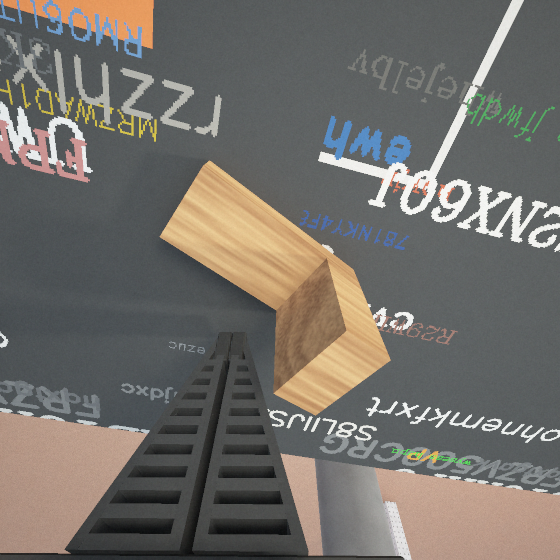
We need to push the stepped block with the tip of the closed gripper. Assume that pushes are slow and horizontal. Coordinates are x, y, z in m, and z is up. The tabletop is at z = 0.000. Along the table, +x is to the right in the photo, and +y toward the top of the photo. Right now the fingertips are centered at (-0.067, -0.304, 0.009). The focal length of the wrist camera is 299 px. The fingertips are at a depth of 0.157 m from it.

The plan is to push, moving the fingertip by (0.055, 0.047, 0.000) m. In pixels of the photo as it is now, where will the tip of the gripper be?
(349, 262)

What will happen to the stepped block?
It slides, and turns counterclockwise by about 55° (seen from above).

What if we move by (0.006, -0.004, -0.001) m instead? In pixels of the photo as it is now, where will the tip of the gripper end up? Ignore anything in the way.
(246, 345)

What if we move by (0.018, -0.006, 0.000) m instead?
(269, 349)
